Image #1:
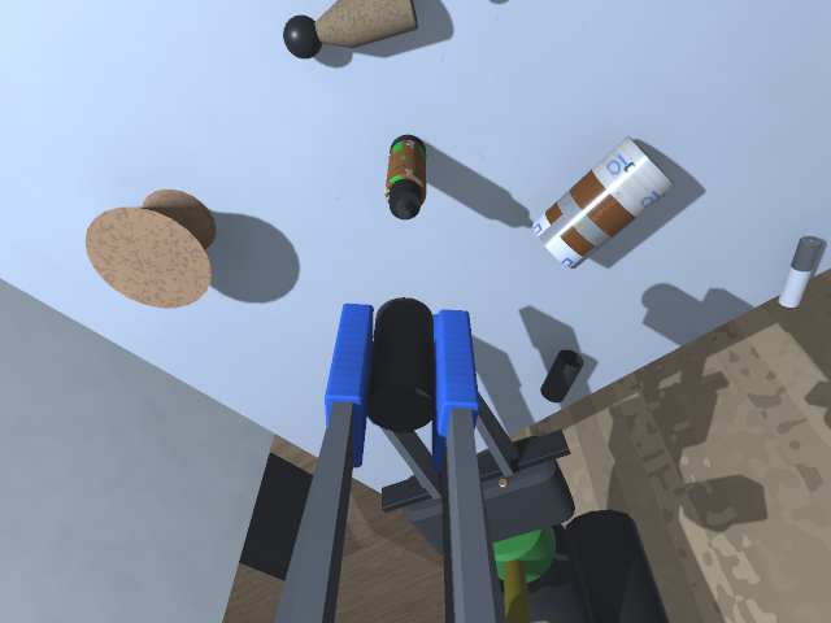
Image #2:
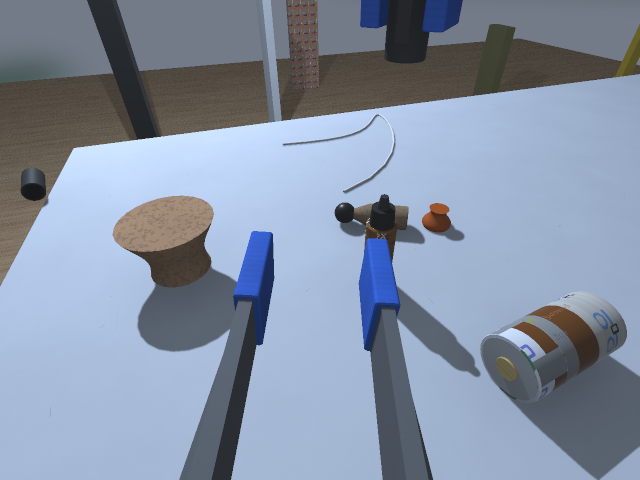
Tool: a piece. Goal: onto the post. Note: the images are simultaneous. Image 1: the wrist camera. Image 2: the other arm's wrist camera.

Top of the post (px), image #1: [404, 214]
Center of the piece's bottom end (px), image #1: [404, 319]
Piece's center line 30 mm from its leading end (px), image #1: [401, 395]
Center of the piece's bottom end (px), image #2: [404, 58]
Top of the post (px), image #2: [384, 196]
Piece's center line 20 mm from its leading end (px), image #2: [411, 2]
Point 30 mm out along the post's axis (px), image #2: [390, 143]
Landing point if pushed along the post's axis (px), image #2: [388, 196]
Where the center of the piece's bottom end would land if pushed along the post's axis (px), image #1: [409, 212]
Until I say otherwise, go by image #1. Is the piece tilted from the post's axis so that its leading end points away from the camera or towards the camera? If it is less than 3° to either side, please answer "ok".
ok
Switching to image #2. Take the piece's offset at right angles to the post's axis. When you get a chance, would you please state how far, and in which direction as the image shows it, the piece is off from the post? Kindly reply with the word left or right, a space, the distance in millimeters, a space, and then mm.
right 2.0 mm
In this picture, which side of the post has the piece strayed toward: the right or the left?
It has strayed toward the right.
